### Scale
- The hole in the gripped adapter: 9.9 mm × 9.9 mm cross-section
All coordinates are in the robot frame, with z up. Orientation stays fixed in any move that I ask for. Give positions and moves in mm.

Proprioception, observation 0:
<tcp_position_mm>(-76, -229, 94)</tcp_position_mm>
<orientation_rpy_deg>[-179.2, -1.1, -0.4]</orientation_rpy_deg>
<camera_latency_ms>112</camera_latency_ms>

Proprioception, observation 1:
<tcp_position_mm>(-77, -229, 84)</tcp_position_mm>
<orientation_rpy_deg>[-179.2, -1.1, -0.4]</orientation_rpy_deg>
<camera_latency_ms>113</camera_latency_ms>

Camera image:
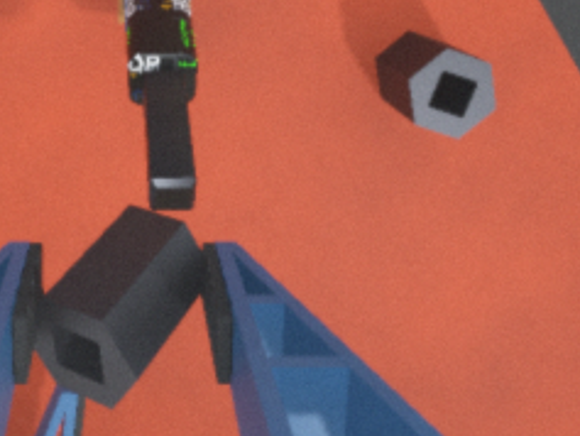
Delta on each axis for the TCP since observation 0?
(-1, 0, -10)
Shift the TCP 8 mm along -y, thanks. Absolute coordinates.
(-77, -237, 84)
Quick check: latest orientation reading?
[-179.2, -1.1, -0.4]
